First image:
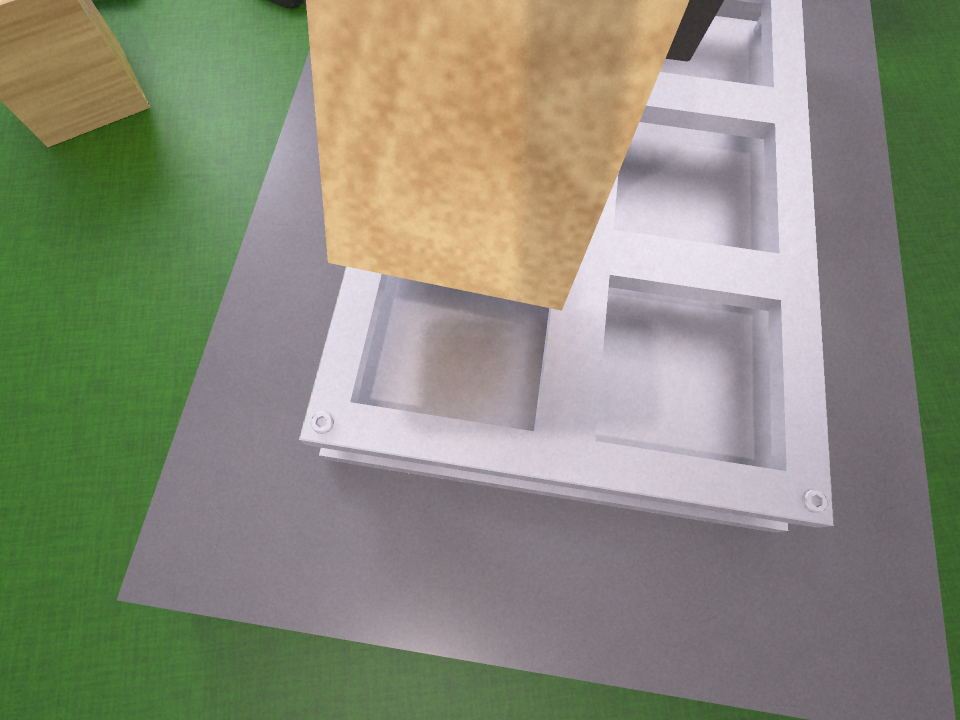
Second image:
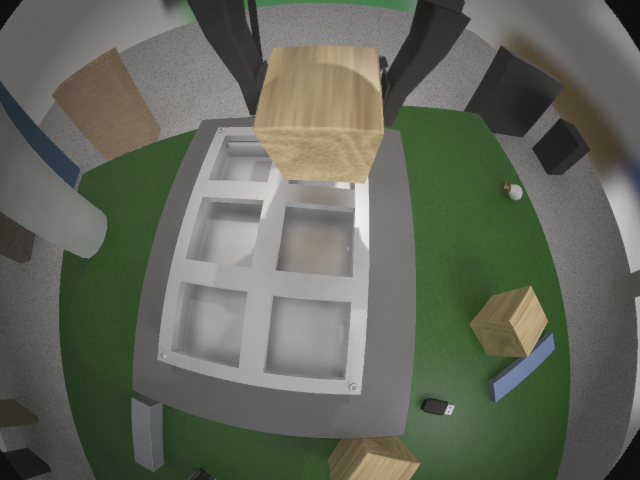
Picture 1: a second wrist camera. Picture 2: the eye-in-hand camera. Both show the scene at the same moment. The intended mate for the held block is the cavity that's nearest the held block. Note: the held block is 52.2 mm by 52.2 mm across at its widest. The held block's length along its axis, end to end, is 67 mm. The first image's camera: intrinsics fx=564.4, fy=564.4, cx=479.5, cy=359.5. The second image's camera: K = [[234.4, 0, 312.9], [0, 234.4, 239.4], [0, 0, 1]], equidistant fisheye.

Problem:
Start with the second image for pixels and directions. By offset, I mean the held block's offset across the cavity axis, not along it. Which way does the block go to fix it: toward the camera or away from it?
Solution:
Away from the camera, 16.2 mm.
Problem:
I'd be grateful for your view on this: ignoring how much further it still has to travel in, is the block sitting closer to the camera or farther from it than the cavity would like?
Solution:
closer
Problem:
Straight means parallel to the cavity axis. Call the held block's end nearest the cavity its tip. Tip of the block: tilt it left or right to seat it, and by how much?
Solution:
Left by 4.9°
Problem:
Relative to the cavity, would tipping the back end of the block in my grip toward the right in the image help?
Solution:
Yes
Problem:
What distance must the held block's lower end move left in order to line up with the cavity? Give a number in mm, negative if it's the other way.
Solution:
1.4
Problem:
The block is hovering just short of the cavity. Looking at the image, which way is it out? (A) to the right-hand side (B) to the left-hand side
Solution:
A
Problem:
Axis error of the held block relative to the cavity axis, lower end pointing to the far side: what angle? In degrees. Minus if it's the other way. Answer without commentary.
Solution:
17.0
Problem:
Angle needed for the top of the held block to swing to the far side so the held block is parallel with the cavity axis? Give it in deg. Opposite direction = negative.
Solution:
17.0
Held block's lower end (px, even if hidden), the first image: (462, 215)
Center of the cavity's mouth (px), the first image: (458, 331)
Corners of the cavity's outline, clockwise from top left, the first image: (389, 241), (556, 266), (536, 431), (350, 402)
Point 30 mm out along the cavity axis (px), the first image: (456, 283)
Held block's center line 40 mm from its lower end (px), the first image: (489, 50)
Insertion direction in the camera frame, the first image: [-0.02, 0.35, 0.94]
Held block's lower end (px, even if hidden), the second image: (327, 146)
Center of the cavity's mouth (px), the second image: (323, 160)
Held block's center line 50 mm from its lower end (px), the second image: (322, 102)
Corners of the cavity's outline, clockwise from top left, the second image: (296, 136), (354, 141), (354, 189), (288, 183)
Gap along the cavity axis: 35.5 mm
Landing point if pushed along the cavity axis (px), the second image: (323, 175)
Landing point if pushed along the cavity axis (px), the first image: (463, 282)
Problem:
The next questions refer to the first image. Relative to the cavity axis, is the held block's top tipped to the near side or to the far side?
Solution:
Far side
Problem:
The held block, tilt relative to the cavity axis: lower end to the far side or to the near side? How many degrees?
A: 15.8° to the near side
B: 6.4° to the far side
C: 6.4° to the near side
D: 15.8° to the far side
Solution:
A
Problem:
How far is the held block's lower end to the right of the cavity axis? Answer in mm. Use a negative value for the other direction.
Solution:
1.8
